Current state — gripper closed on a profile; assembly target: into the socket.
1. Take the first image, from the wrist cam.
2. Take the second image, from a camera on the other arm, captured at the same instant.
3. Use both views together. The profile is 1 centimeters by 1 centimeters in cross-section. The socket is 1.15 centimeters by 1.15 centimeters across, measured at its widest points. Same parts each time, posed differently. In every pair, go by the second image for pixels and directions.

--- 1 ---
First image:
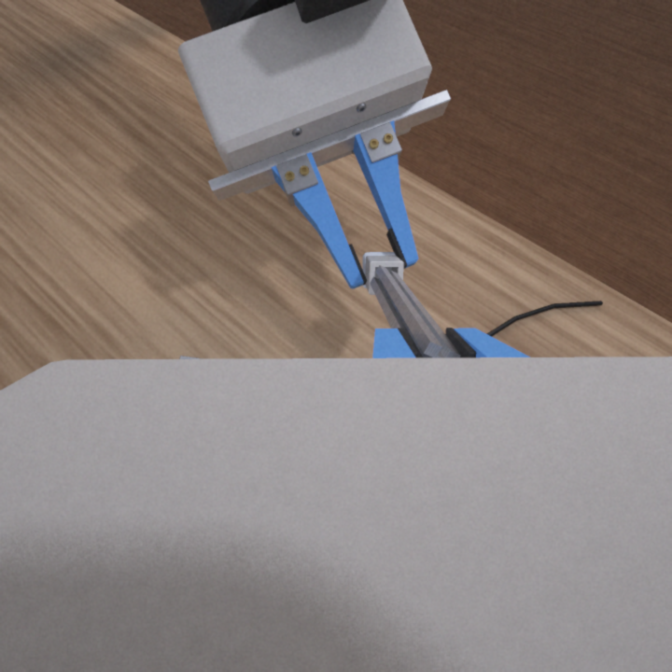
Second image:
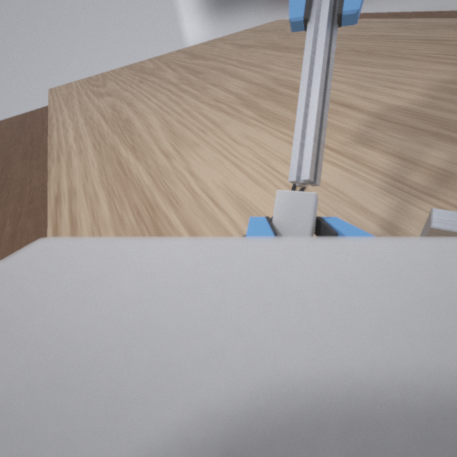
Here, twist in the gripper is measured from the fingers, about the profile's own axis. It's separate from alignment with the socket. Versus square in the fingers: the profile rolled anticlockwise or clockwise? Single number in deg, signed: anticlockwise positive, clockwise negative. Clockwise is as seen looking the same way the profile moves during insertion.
-26
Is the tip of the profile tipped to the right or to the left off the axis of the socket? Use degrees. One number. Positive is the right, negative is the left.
1
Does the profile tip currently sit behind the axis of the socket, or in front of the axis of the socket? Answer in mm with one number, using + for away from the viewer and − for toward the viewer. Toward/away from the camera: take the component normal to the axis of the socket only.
-1.2
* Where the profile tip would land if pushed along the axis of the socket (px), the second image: (302, 194)

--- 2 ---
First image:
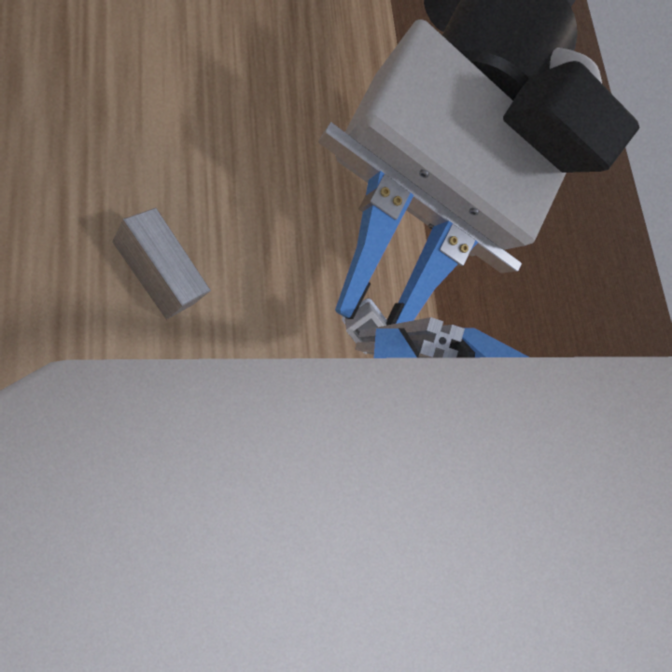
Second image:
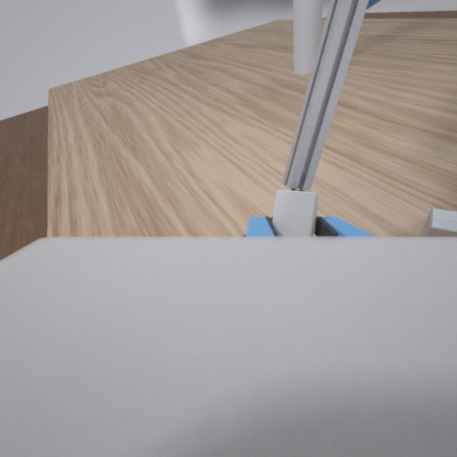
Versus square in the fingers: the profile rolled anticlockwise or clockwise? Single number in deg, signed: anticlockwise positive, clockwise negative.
-18
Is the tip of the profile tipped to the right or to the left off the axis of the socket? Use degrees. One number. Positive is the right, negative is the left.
-8
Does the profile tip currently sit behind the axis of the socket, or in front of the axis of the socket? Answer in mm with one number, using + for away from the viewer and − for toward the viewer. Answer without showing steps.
3.4
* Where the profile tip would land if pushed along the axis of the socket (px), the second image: (294, 195)

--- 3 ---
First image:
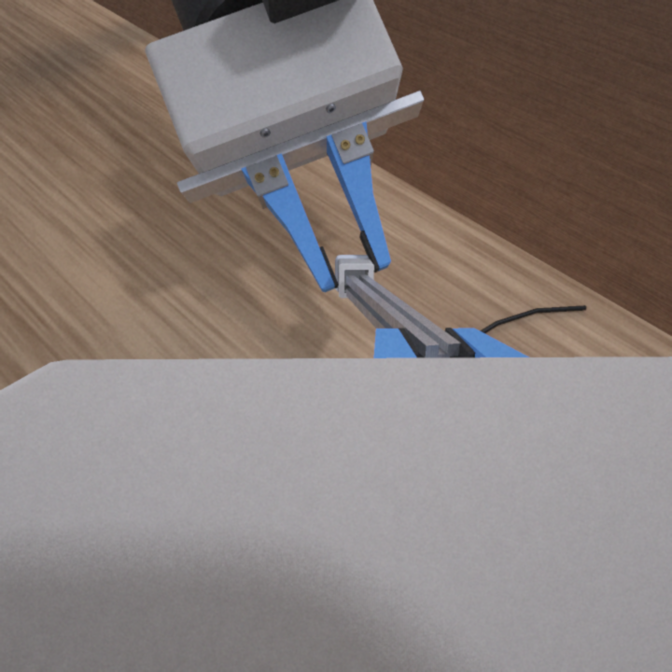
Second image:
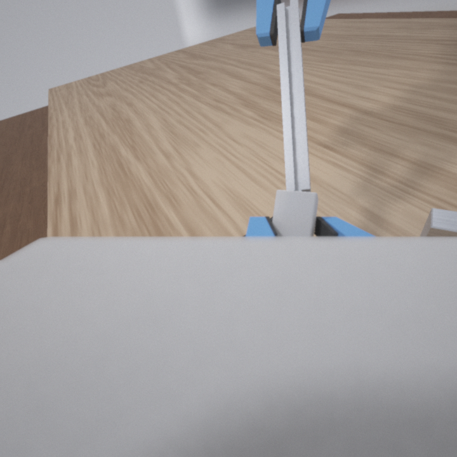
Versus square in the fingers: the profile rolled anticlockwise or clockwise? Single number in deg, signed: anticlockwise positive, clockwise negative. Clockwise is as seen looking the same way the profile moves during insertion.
0
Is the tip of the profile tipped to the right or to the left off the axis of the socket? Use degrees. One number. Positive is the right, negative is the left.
11
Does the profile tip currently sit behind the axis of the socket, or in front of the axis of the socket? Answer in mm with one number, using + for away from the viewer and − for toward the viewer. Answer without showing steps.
1.7
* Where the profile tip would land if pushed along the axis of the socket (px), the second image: (298, 195)

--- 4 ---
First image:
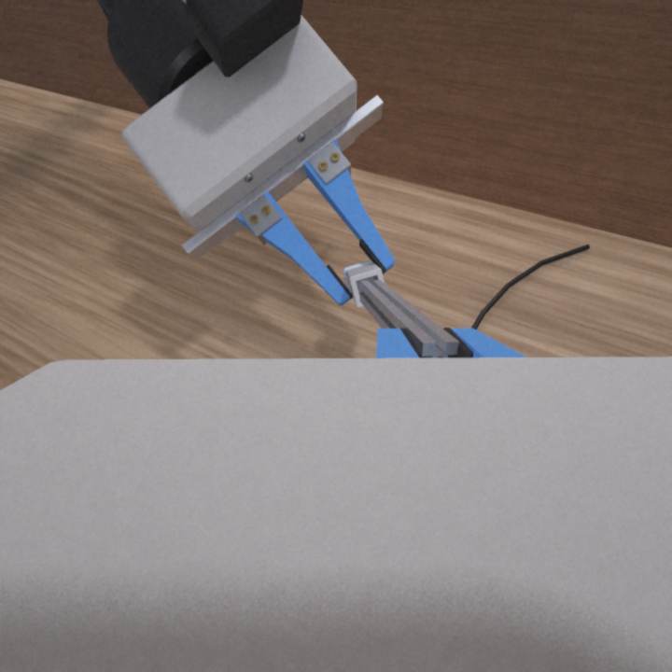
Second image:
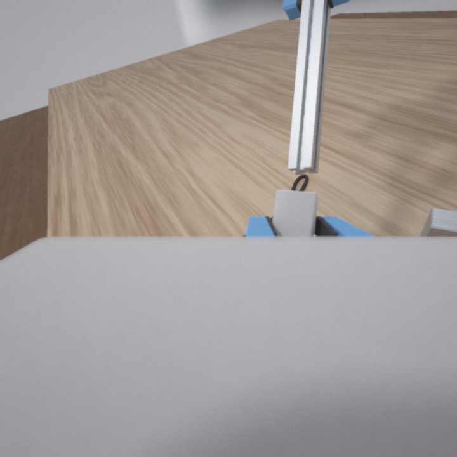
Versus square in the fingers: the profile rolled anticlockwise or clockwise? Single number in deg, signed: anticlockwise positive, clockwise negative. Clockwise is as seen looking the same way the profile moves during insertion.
0
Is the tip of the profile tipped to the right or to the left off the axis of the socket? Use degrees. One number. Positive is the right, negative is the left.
3
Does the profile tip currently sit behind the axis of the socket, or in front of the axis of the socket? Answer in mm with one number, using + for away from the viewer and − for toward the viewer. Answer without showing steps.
-1.5
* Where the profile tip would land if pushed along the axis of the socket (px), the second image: (299, 194)
